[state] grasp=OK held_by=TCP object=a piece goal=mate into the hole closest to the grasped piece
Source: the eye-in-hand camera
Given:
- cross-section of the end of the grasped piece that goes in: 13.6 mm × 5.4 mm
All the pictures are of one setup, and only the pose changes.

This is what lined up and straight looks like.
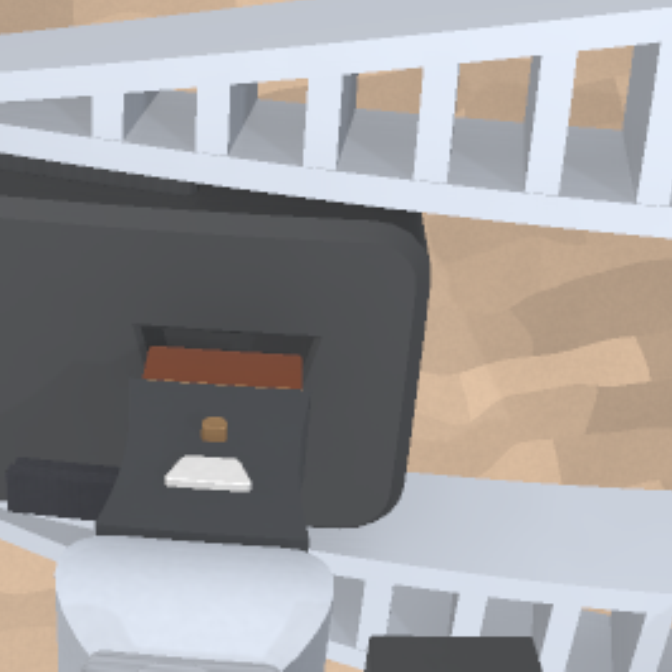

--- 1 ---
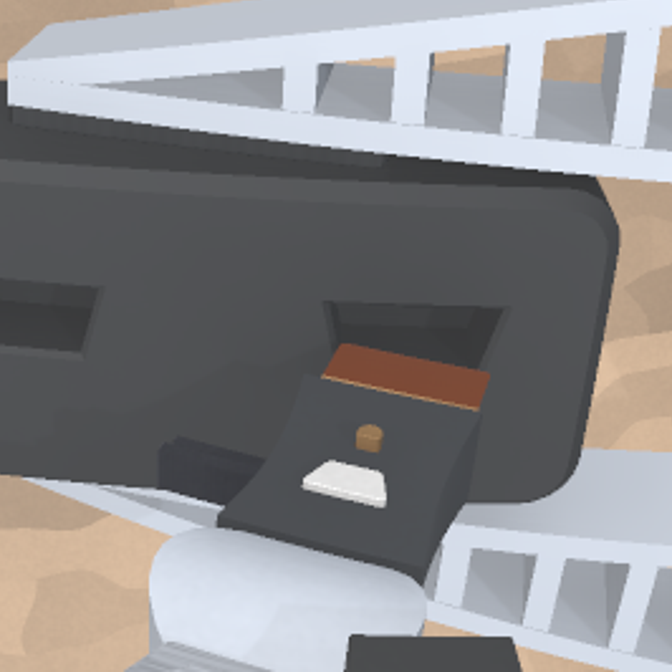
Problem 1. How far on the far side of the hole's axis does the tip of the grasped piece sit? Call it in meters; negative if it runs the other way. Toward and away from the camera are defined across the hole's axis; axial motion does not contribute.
0.0021

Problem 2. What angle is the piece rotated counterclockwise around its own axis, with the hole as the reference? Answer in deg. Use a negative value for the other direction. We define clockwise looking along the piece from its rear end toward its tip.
0

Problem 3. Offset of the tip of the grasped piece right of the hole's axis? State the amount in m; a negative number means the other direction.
-0.0004
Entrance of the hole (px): (413, 343)

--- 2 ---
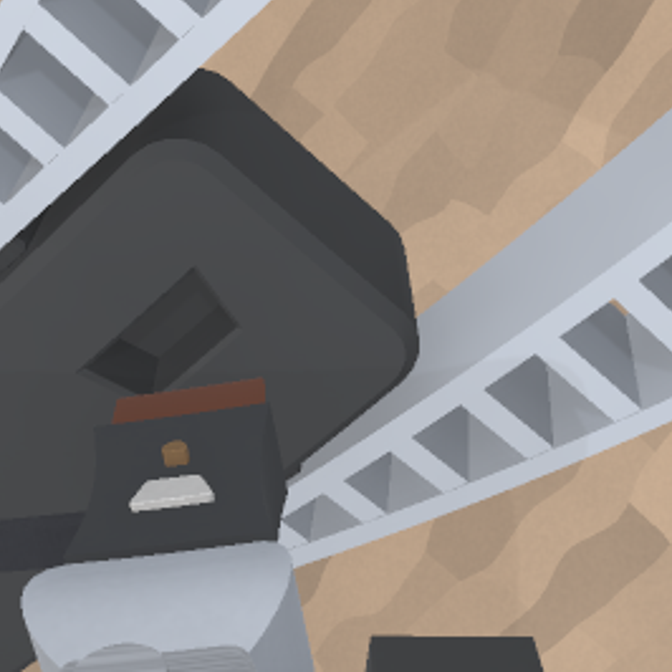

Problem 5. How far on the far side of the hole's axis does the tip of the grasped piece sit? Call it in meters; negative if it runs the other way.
0.0026

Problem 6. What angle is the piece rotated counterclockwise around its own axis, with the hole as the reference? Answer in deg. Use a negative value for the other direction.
-36

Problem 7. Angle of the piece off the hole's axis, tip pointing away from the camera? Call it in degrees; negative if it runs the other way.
5

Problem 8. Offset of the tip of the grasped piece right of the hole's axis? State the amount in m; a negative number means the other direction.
0.0037
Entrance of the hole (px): (165, 346)

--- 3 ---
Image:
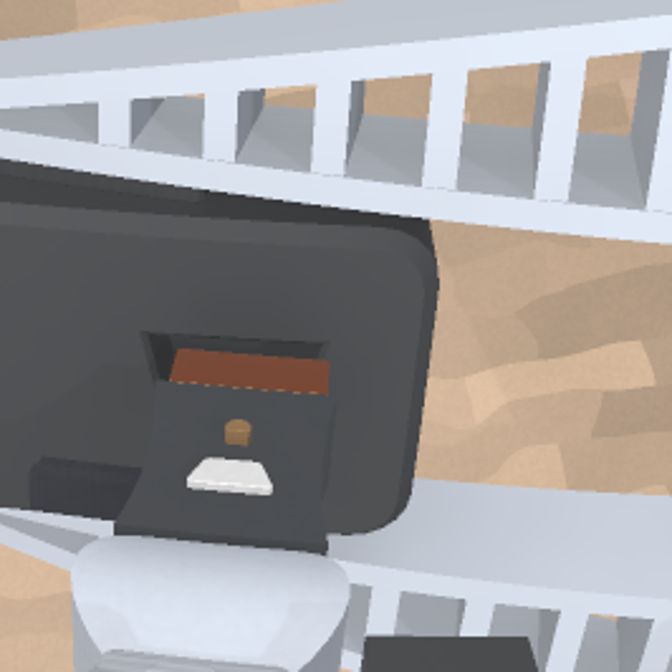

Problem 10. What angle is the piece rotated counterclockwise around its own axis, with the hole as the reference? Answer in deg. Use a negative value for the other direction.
0

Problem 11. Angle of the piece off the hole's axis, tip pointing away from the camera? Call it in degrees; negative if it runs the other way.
0

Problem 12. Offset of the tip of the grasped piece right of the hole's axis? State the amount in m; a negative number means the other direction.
0.0018
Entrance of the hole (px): (232, 374)

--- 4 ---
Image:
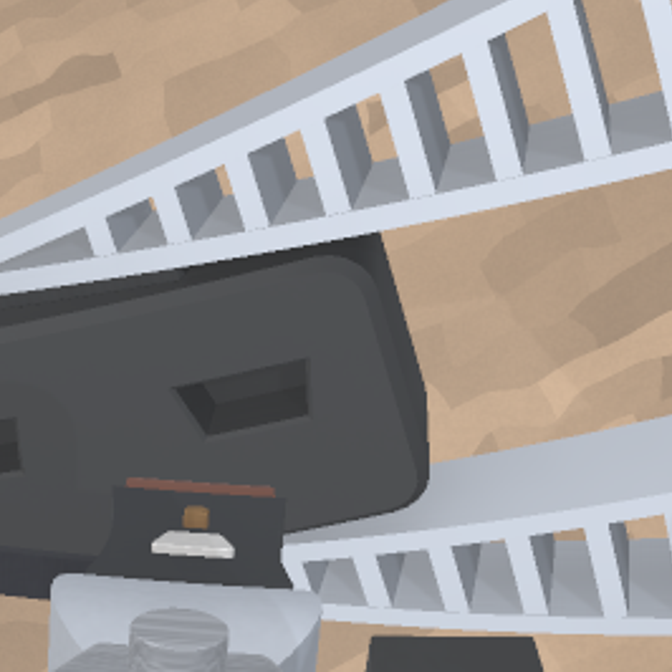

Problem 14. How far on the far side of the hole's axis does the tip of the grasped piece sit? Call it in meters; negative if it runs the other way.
-0.0038

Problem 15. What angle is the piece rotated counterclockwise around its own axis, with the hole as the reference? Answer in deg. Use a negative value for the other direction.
-20

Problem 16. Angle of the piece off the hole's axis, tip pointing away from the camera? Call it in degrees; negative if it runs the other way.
14

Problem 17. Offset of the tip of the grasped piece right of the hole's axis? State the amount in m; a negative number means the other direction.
-0.0023
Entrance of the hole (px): (248, 403)
